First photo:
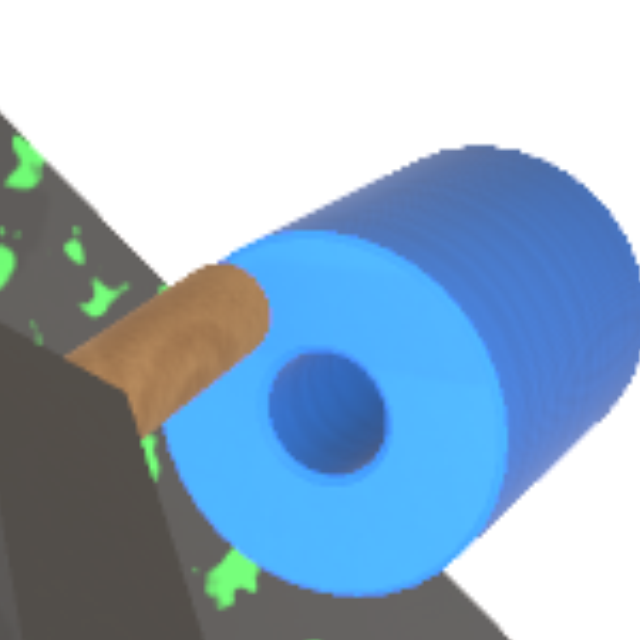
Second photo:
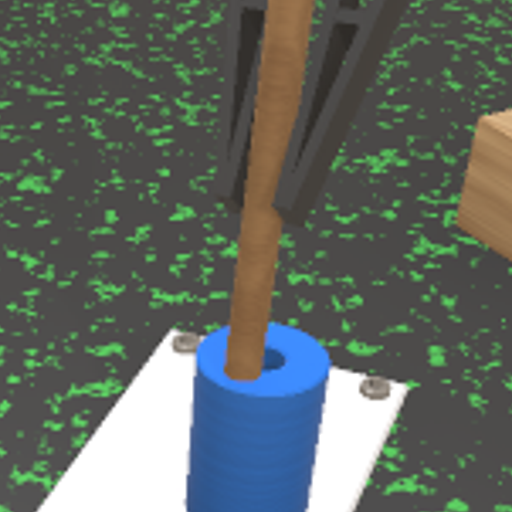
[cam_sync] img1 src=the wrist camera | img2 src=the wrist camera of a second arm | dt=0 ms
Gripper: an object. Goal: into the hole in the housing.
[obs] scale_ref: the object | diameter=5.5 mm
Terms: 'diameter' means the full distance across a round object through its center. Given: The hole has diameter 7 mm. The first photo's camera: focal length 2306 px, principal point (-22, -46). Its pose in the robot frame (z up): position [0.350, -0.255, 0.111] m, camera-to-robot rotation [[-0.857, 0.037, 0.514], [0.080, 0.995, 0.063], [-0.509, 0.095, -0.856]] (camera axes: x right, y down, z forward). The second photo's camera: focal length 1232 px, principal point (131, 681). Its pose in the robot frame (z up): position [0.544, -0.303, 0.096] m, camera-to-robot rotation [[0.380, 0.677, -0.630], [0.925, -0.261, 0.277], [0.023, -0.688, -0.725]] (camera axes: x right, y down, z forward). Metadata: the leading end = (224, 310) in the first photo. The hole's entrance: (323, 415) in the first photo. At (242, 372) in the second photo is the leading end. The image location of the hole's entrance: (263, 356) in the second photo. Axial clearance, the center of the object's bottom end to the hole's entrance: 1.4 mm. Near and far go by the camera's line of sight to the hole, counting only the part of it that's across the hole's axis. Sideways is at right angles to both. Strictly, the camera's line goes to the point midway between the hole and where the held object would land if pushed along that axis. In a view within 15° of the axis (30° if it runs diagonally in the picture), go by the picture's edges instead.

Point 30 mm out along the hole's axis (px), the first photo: (63, 597)
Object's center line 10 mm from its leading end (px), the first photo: (150, 363)
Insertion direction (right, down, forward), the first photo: [0.51, -0.09, 0.86]
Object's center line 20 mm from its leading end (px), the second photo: (259, 240)
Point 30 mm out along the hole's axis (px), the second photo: (285, 159)
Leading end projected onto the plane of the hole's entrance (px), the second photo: (241, 380)
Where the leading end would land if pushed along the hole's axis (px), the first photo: (234, 304)

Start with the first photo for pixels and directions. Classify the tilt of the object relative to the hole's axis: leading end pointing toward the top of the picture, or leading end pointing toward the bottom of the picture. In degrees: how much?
Up, 3.5°

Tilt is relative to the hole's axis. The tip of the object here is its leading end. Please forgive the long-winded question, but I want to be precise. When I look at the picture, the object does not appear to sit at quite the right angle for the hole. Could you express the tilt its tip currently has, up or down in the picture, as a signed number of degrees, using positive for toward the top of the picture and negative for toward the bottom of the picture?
+3.5°

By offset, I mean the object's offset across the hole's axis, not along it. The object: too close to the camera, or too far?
Too far
